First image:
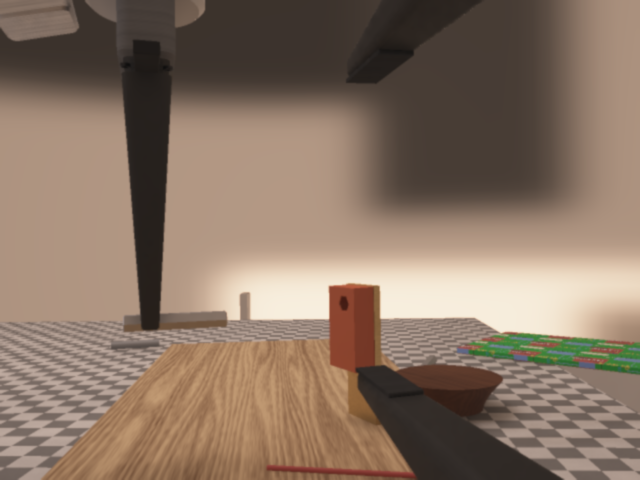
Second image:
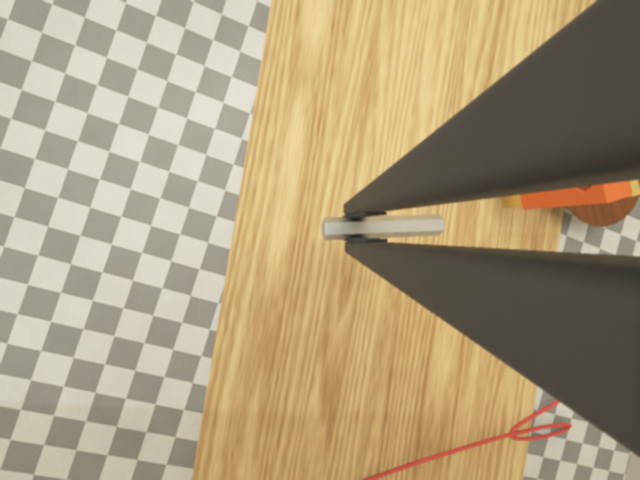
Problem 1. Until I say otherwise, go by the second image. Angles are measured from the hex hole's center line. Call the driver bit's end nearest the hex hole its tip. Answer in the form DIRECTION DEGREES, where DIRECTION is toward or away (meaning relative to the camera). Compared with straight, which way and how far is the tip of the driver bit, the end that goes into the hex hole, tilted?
away 2

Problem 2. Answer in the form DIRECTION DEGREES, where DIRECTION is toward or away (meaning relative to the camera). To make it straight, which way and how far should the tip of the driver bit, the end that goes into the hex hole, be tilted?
toward 2

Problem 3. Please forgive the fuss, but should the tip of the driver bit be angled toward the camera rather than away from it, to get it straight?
Yes

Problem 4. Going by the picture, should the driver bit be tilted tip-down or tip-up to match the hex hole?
tip-up

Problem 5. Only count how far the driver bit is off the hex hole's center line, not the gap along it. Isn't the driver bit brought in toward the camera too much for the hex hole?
No

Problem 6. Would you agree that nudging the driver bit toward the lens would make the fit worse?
No
